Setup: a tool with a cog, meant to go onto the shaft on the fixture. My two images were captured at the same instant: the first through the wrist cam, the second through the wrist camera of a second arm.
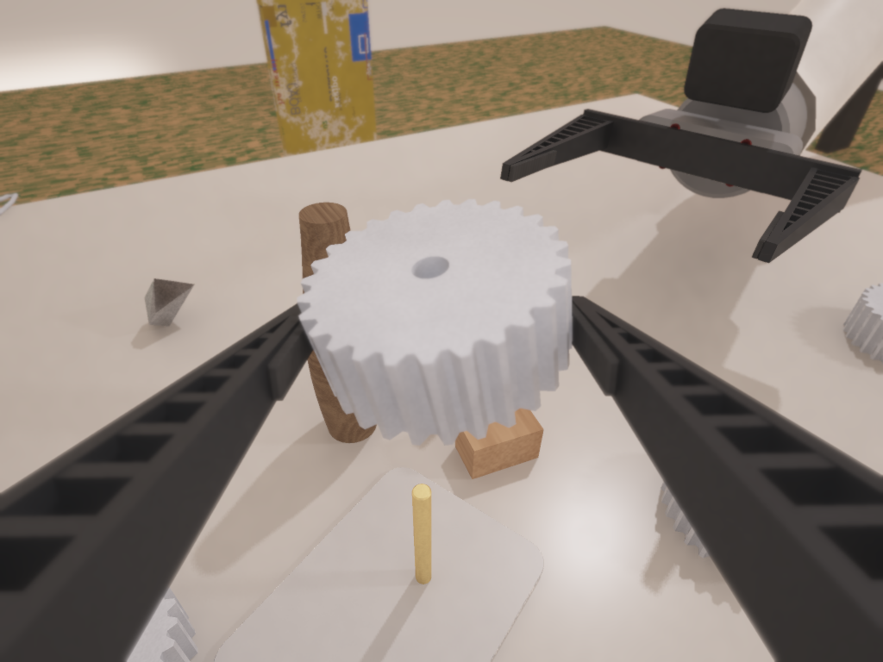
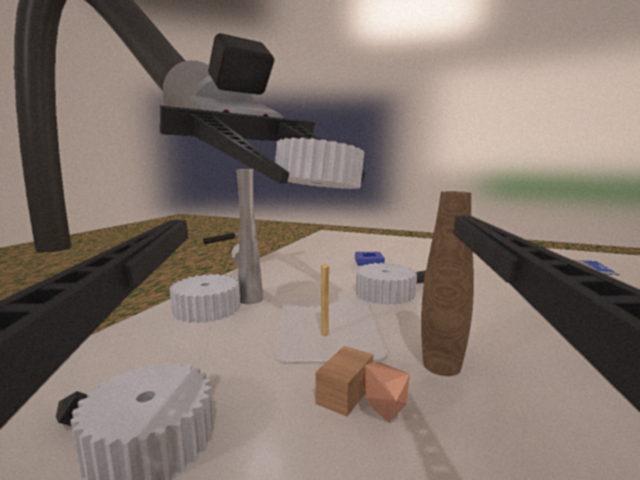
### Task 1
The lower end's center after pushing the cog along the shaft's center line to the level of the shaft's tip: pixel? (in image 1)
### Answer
(444, 491)
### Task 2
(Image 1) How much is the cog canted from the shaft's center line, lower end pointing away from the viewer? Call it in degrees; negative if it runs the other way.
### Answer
2
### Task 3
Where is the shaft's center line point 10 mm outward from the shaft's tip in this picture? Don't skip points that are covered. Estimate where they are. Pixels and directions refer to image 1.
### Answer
(421, 469)
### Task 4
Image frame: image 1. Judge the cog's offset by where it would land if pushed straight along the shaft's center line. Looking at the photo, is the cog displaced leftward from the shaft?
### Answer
No
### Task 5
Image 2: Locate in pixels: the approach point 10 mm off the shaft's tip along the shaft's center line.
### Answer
(325, 250)
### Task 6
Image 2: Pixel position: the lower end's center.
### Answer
(316, 183)
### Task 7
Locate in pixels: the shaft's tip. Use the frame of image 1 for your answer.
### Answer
(421, 491)
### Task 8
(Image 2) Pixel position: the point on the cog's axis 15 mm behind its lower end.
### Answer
(319, 158)
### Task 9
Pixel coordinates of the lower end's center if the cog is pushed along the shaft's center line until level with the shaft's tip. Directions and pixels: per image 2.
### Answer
(317, 267)
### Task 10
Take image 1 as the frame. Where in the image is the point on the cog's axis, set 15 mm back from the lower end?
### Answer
(436, 292)
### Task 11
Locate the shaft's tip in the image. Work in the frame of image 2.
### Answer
(325, 265)
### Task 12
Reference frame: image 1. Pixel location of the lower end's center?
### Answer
(448, 346)
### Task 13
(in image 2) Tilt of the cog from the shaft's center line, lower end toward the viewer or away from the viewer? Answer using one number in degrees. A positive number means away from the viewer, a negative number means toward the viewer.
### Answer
-8
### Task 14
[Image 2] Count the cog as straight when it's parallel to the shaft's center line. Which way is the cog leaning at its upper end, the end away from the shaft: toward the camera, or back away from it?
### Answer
Back away from it
